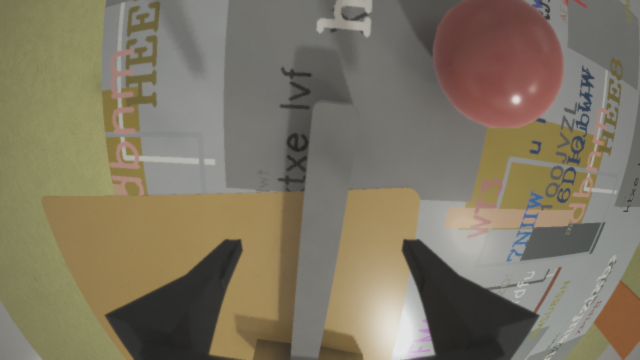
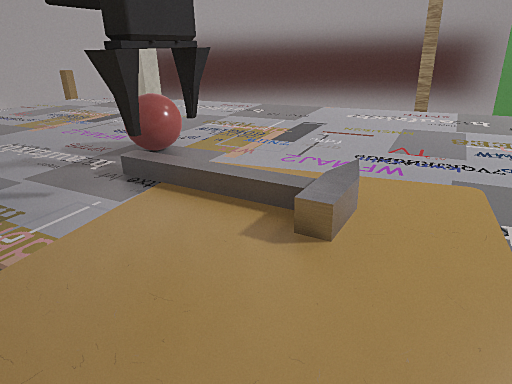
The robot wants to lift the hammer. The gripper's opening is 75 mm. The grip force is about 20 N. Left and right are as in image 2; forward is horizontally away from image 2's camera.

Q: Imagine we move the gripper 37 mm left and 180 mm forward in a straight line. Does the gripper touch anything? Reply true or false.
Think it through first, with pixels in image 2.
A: Path of the gripper's tip: [166, 125] to [169, 100]
Height above the table: 52 mm to 52 mm
After 124 mm, a finger hits the ball at [146, 110].
Answer: true
